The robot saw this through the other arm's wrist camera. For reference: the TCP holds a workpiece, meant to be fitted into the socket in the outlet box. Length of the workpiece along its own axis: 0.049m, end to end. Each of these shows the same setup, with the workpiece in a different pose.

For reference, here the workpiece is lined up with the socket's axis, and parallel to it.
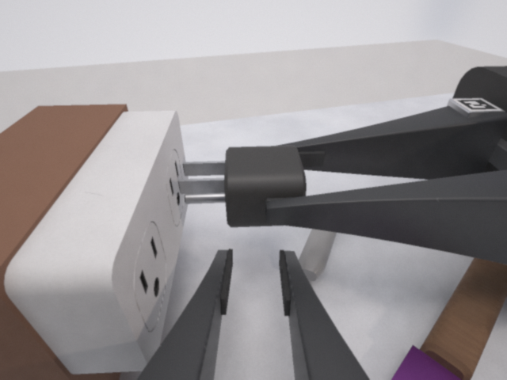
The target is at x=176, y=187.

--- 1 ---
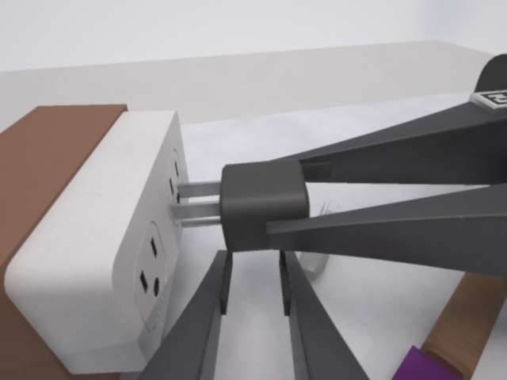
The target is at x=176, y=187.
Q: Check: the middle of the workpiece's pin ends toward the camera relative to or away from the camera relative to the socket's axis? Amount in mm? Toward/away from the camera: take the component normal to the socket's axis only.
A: 8.4 mm toward
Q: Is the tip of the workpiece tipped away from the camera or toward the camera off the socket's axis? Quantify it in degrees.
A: 3.6 deg away
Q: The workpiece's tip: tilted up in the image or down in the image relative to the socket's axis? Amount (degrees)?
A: 3.0 deg down
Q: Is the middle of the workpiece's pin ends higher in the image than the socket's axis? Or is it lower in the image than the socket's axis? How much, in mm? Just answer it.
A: 9.6 mm lower
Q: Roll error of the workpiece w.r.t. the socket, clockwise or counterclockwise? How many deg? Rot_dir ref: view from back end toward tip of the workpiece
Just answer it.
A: 0.0 deg
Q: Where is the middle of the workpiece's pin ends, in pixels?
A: x=178, y=211
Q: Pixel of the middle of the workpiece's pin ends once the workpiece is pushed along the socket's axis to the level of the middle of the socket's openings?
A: x=172, y=211
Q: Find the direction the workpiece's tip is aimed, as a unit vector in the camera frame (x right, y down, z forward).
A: [-1.00, 0.09, 0.03]
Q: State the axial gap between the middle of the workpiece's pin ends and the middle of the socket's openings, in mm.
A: 2.6

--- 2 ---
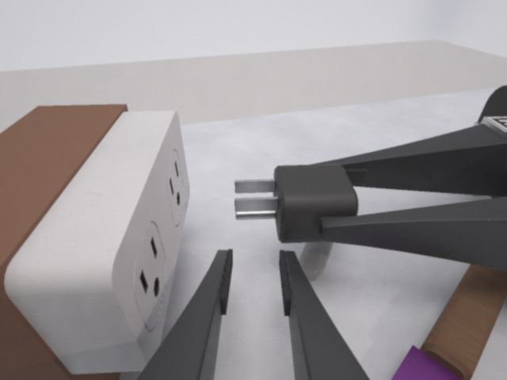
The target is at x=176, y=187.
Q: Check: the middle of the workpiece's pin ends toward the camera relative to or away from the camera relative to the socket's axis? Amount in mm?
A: 5.4 mm away
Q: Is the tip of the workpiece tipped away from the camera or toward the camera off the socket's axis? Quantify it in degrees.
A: 0.0 deg
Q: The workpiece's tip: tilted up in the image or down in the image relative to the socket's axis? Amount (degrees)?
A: 0.0 deg
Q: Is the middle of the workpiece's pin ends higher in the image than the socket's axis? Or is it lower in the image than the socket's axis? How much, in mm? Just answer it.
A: 8.1 mm lower
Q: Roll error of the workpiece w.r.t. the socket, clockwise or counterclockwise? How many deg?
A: 0.0 deg
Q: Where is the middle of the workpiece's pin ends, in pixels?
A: x=235, y=204
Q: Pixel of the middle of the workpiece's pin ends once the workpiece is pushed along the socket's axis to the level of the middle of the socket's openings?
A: x=179, y=206
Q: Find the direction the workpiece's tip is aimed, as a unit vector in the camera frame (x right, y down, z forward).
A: [-1.00, 0.03, -0.03]
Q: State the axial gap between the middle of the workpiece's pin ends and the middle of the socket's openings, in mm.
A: 24.3

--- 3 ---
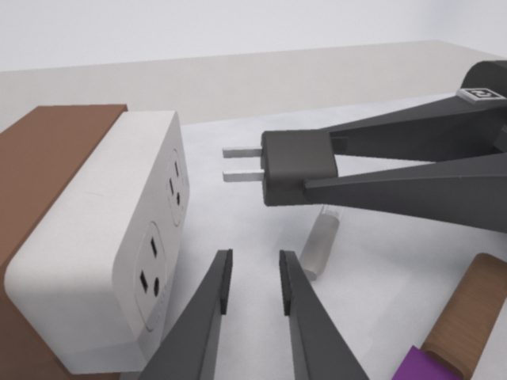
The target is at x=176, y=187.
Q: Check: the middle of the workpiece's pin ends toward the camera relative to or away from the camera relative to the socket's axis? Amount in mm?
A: 12.6 mm away
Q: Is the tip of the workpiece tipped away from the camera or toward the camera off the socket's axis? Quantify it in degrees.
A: 1.0 deg toward
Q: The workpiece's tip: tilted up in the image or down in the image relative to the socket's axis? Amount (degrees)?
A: 0.6 deg down
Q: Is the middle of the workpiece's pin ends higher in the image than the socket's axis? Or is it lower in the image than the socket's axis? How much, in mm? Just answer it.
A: 6.9 mm higher
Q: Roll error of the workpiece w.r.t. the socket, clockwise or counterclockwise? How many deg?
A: 23.3 deg counterclockwise
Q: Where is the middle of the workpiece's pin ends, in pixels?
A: x=223, y=170
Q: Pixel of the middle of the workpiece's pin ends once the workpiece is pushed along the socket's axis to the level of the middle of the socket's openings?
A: x=181, y=172
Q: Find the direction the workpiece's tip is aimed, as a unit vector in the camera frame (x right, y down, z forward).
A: [-1.00, 0.04, -0.05]
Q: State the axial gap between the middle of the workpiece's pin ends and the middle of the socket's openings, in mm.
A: 19.2

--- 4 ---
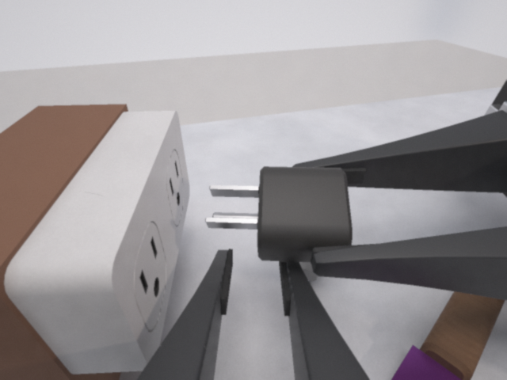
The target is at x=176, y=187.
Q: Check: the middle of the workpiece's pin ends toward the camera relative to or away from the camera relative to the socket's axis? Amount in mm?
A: 13.5 mm toward
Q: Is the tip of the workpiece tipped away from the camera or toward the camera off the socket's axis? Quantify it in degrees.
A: 4.6 deg away
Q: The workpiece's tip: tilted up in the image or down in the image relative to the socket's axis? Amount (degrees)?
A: 3.3 deg up
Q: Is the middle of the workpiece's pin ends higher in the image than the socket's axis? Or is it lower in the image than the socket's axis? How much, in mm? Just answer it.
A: 10.1 mm lower
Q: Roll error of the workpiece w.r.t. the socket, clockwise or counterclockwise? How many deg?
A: 25.5 deg counterclockwise
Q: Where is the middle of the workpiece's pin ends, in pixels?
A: x=210, y=212
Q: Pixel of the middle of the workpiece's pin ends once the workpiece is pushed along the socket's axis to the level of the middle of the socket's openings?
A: x=168, y=213
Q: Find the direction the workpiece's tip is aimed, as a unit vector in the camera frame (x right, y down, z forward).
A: [-1.00, -0.03, 0.05]
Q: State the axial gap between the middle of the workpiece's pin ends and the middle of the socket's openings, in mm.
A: 15.6

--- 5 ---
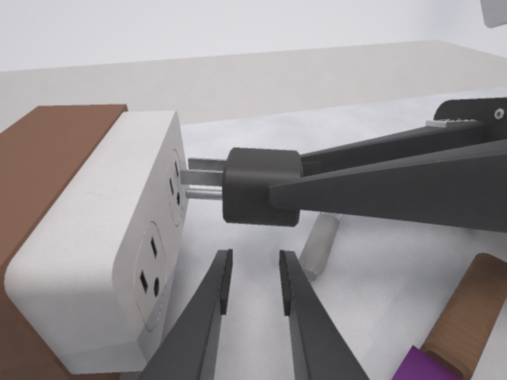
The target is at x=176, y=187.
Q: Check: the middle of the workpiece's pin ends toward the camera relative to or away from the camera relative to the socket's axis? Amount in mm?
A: 3.9 mm away
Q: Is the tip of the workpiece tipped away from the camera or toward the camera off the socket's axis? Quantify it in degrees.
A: 4.3 deg away
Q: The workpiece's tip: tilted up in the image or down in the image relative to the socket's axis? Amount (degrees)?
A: 5.0 deg up
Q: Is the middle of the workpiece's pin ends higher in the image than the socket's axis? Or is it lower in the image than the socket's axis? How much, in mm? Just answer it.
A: 2.8 mm higher
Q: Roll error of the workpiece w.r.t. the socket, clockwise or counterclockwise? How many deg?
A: 9.0 deg clockwise
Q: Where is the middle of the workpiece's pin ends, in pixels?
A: x=185, y=181
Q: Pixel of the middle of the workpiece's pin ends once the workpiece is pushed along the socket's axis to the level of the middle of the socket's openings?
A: x=178, y=181
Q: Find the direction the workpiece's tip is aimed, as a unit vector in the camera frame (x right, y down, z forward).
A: [-1.00, -0.06, 0.04]
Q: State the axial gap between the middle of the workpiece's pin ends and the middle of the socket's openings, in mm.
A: 3.2

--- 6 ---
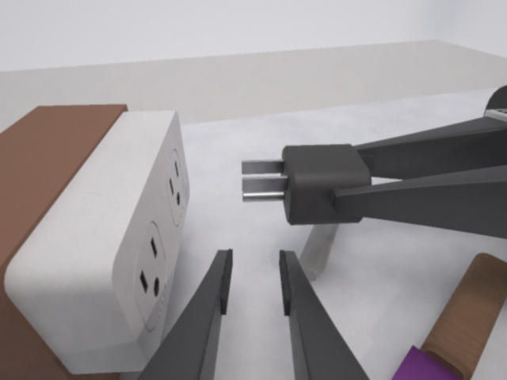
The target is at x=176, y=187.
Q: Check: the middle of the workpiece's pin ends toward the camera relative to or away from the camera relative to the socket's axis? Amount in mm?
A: 0.0 mm
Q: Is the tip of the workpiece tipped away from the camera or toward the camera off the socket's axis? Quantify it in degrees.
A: 0.0 deg
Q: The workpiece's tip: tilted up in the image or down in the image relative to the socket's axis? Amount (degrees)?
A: 0.0 deg
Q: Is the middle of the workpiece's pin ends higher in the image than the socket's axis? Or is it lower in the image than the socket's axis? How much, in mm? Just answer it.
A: 0.0 mm
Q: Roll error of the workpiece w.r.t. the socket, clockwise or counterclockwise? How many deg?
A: 0.0 deg
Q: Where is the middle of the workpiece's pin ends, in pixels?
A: x=242, y=185
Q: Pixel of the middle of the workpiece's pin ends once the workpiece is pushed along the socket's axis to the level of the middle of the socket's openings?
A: x=176, y=187
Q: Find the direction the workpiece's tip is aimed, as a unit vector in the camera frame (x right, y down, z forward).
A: [-1.00, 0.03, -0.03]
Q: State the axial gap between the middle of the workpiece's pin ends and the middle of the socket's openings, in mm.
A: 27.6
